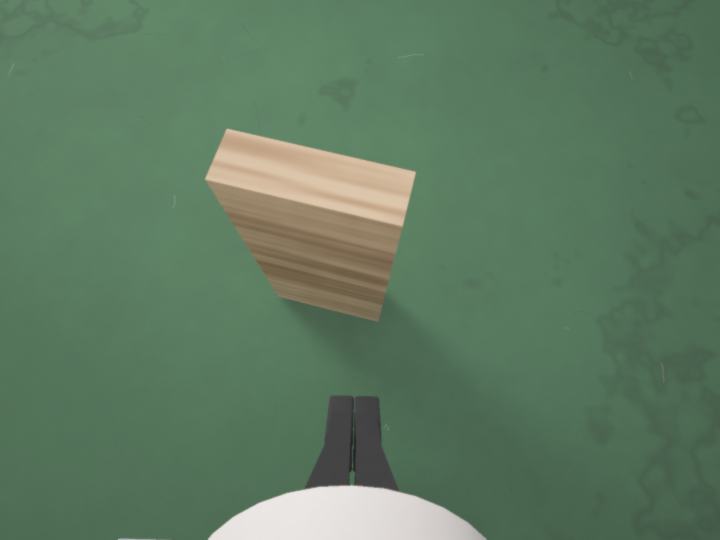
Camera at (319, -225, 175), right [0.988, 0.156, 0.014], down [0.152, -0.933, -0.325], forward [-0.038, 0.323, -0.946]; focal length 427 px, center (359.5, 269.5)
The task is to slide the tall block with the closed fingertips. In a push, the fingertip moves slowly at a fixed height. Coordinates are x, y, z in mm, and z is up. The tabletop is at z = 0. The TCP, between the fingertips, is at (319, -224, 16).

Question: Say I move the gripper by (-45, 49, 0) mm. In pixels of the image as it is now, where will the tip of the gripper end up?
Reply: (259, 265)

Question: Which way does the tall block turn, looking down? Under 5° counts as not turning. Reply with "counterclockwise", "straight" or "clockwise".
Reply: clockwise

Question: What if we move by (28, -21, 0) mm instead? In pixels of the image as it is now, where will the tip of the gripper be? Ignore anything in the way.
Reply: (427, 491)
